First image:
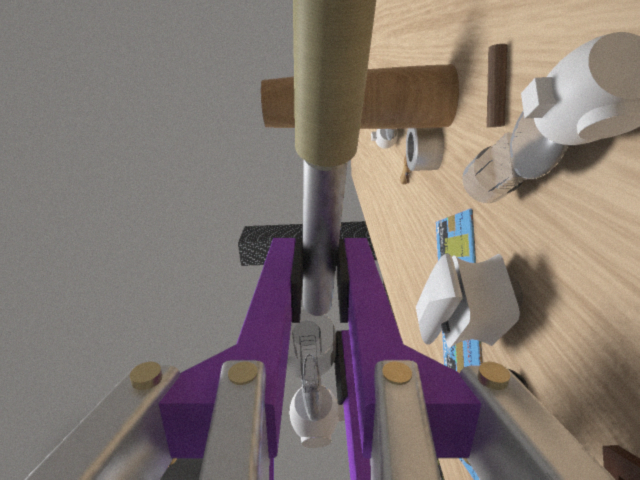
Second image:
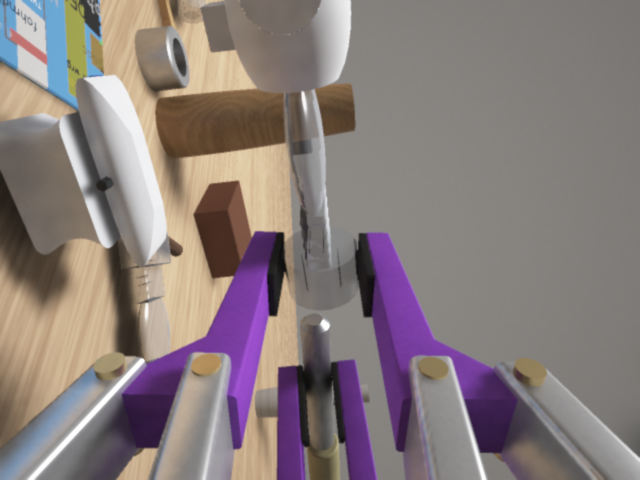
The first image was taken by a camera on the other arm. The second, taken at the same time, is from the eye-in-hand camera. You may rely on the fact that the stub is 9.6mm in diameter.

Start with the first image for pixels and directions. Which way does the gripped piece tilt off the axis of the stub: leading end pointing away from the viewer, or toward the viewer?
Away

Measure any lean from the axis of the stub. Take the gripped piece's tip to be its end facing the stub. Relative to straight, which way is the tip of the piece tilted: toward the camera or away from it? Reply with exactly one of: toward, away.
away

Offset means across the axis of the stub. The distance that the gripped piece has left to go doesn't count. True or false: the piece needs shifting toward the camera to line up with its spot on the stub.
False

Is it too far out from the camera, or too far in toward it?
Too far in toward the camera, 2.4 mm.

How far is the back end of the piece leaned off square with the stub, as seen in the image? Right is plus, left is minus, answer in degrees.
4°
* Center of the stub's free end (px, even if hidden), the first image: (317, 306)
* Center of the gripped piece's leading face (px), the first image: (306, 332)
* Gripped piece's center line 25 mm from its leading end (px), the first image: (309, 366)
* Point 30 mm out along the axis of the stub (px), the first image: (315, 345)
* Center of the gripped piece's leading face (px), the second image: (323, 285)
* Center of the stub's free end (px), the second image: (314, 319)
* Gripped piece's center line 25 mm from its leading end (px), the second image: (314, 214)
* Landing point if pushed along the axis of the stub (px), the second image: (325, 323)
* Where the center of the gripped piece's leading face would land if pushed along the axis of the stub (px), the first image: (306, 312)
